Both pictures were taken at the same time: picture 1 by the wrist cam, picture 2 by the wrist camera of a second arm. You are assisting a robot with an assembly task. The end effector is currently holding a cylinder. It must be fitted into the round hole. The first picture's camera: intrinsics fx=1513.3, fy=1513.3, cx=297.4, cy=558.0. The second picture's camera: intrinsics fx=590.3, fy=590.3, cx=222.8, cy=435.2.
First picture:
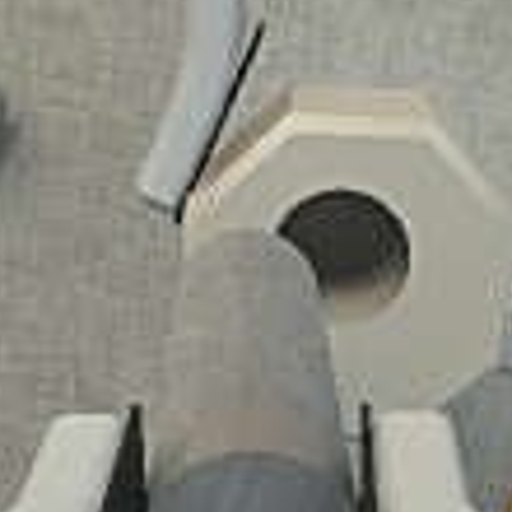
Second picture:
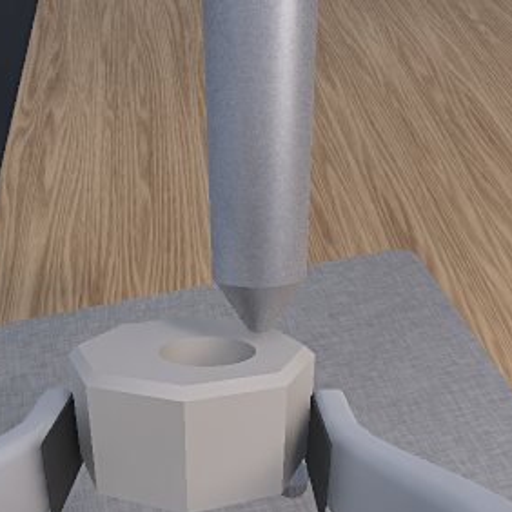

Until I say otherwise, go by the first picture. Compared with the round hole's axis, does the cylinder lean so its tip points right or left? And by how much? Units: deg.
Left, 3°
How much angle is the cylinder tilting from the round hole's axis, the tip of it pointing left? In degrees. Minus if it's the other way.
3
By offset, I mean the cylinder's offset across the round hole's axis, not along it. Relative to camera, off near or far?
Far
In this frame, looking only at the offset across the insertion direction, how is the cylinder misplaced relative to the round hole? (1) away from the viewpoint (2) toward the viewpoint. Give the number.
1
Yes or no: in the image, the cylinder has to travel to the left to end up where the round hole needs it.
No
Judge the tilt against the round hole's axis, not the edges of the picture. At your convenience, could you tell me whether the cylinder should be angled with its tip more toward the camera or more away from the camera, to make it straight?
Toward
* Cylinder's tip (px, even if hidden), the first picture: (247,278)
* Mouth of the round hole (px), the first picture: (340,259)
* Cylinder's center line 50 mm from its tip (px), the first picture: (249,397)
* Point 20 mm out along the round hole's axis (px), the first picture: (341,304)
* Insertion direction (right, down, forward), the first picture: [0.01, -0.46, 0.89]
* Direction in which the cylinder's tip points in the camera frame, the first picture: [-0.03, -0.42, 0.91]
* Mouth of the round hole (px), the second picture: (207,350)
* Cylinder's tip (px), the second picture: (258,329)
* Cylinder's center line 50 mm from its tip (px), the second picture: (259,41)
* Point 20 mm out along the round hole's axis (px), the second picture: (206,245)
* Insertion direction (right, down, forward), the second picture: [0.00, 0.90, 0.43]
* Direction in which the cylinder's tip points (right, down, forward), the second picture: [0.03, 0.88, 0.48]
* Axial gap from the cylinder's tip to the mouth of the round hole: 2 mm
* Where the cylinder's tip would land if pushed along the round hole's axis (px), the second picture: (258,340)
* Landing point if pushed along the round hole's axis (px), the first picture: (248,273)
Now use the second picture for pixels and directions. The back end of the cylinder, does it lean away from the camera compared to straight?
No
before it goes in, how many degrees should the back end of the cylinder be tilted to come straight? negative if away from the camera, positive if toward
-3°
